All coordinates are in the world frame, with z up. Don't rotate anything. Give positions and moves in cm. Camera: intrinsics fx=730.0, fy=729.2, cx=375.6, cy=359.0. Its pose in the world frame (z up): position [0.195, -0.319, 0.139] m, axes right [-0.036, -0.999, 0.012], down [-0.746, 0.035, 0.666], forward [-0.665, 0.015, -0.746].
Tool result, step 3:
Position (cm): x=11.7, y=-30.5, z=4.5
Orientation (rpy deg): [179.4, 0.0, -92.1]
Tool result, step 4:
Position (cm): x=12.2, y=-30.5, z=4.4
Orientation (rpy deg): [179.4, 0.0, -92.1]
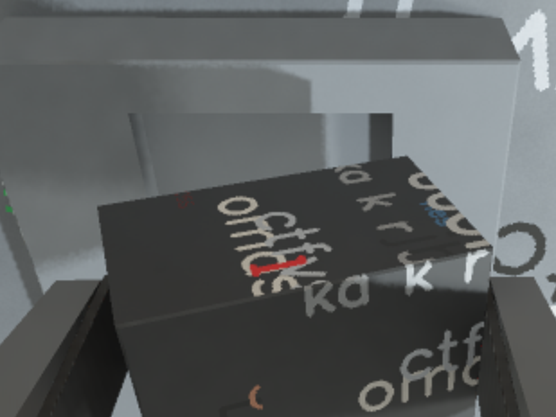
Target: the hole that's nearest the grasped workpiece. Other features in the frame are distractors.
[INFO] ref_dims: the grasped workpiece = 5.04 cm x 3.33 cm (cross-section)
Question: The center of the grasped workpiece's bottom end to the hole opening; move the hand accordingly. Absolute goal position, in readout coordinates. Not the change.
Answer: x=11.5, y=-30.0, z=0.6
